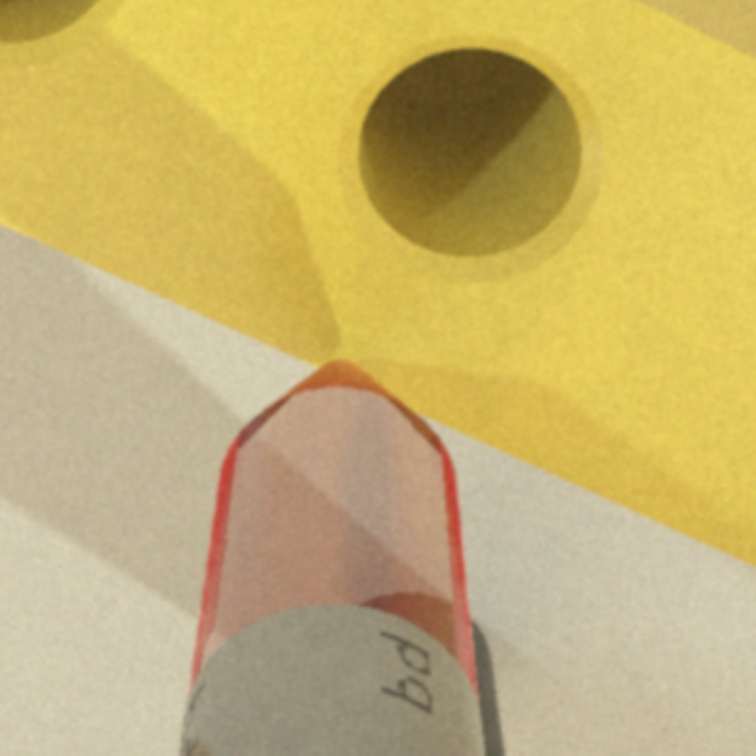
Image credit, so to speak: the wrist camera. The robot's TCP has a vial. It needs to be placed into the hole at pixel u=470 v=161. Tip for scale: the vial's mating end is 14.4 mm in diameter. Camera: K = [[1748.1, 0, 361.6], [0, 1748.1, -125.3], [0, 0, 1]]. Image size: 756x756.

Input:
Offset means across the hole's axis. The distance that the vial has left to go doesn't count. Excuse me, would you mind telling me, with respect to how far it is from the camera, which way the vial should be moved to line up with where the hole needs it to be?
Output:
Nearer the camera

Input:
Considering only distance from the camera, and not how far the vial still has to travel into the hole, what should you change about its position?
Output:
Move it closer to the camera

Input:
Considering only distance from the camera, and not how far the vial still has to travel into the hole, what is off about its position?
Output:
It is too far from the camera

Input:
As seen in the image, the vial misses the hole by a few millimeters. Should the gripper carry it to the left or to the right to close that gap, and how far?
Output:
To the right, 9 mm
